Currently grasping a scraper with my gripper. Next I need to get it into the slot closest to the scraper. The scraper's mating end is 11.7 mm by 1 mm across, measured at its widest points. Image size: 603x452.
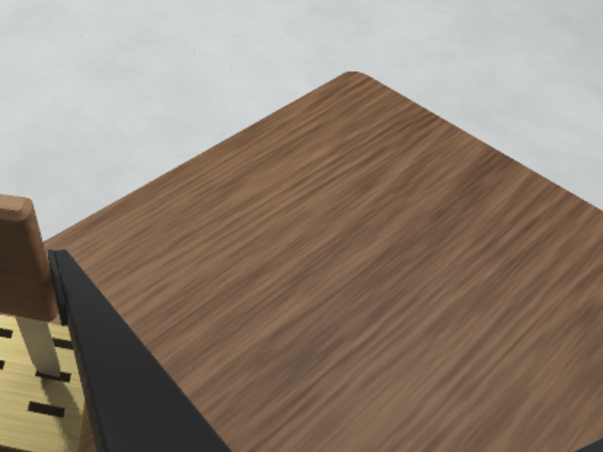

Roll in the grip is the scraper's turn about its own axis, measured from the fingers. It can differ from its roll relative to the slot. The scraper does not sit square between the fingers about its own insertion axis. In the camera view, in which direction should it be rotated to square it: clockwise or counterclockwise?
Counterclockwise
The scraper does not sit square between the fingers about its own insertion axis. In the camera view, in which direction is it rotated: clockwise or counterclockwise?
Clockwise
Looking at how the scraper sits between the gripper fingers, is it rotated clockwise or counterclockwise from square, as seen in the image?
Clockwise
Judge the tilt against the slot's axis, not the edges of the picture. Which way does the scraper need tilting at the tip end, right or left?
Left
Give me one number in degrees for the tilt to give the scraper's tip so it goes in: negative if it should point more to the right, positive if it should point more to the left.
+6°
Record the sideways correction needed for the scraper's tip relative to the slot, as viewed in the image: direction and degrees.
Left, 6°
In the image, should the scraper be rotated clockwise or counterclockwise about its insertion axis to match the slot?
counterclockwise
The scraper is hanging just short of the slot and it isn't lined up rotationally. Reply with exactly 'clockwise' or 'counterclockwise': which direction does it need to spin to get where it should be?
counterclockwise
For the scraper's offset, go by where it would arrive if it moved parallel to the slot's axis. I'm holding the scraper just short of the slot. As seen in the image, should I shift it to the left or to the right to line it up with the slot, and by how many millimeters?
To the right, 1.4 mm
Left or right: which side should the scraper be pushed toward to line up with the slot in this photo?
right
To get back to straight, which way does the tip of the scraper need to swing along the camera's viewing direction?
Away from the camera
